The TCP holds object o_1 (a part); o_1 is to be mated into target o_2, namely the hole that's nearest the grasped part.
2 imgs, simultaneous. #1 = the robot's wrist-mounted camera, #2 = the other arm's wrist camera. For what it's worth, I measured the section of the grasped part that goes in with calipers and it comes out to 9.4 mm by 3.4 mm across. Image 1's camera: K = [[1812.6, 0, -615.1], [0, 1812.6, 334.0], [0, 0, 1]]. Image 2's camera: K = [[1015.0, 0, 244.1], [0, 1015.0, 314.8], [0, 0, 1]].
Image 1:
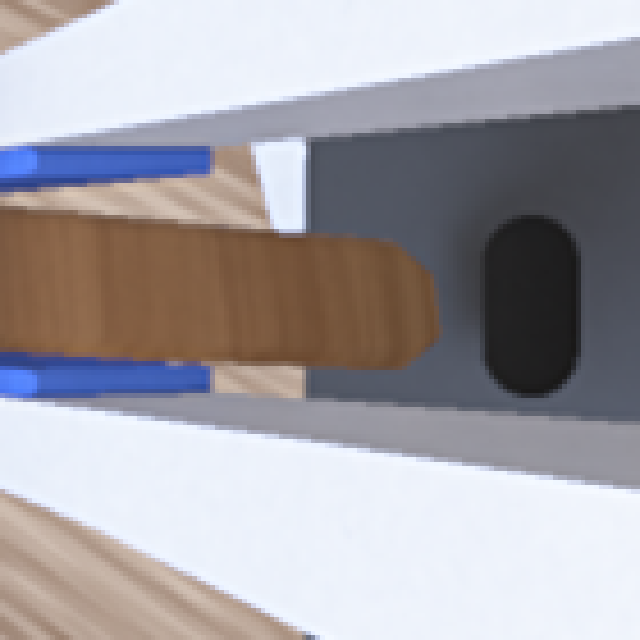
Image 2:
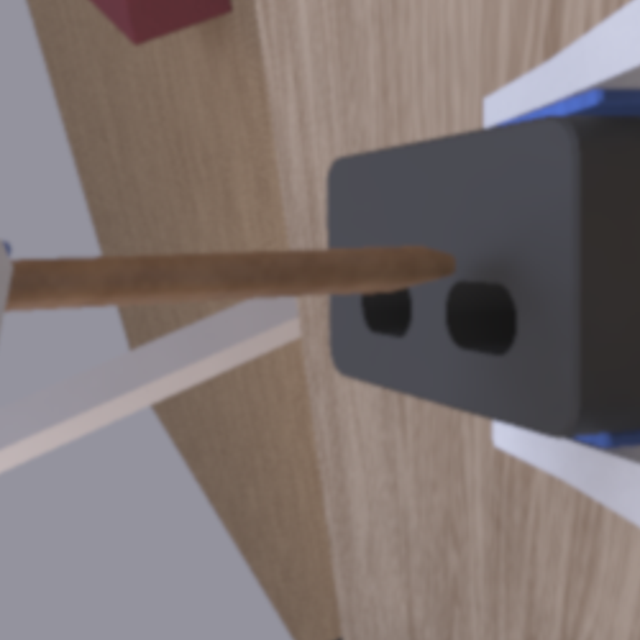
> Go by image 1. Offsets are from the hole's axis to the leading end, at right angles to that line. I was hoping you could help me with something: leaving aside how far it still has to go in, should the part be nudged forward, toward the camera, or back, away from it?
forward
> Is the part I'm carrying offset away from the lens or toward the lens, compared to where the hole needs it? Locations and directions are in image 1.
It's offset away from the lens.
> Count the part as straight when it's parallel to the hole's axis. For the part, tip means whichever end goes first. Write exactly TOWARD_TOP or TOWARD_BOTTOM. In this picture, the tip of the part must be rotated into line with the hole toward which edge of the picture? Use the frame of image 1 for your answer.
TOWARD_TOP
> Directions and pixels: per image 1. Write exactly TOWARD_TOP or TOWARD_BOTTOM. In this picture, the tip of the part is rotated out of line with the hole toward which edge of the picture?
TOWARD_BOTTOM
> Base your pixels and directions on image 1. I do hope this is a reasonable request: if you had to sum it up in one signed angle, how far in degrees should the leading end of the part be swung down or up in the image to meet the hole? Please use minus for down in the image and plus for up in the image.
+3°
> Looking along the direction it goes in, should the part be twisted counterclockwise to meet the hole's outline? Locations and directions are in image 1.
No.
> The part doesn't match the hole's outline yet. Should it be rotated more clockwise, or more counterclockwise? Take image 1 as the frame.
It should be rotated more clockwise.
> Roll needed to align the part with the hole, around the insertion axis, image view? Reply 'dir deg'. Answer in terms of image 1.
cw 10
